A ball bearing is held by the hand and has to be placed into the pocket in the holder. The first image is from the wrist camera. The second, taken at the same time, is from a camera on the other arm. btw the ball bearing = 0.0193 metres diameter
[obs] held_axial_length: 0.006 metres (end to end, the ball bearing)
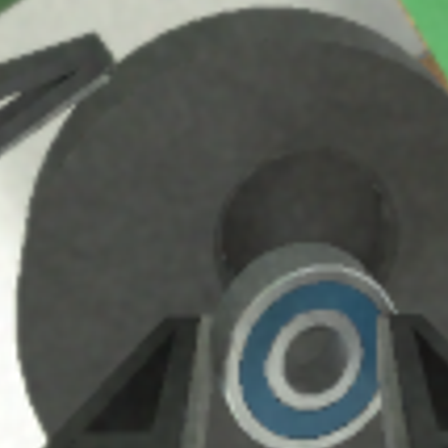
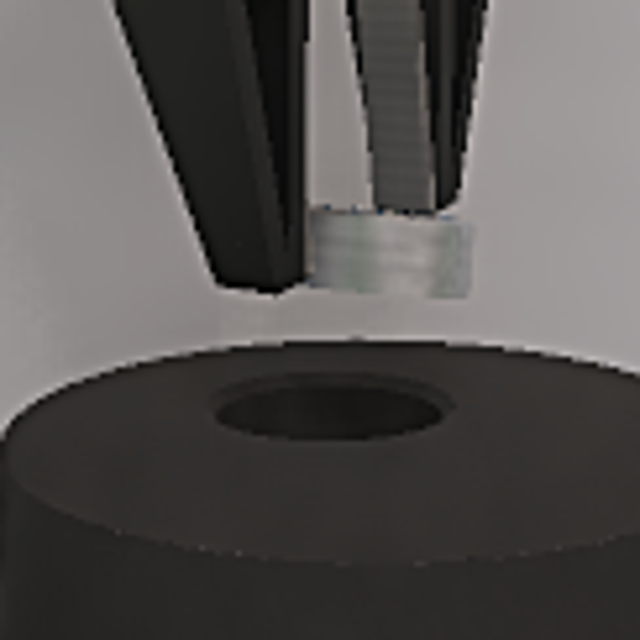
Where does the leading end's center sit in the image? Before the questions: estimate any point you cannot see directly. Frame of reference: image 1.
(297, 331)
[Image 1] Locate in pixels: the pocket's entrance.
(307, 239)
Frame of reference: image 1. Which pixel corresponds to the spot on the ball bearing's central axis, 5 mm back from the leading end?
(312, 355)
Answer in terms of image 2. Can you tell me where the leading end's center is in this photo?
(357, 284)
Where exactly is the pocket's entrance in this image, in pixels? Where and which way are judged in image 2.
(329, 403)
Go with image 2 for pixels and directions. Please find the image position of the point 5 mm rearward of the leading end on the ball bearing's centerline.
(362, 224)
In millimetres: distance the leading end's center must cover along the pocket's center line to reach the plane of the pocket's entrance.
11 mm
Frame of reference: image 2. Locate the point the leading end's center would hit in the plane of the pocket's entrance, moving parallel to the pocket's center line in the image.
(356, 421)
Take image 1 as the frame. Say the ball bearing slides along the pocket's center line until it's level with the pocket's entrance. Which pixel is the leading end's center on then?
(282, 283)
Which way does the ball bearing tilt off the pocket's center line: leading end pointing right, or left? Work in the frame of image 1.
Left
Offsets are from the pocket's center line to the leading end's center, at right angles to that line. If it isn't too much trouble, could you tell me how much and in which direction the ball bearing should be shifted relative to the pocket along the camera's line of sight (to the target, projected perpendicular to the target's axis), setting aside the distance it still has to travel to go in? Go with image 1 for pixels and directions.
4 mm toward the camera
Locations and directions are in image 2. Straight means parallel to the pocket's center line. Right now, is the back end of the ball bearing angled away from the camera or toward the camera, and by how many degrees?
Away from the camera, 7 degrees
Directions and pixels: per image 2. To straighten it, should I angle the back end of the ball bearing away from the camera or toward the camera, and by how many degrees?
Toward the camera, 7 degrees
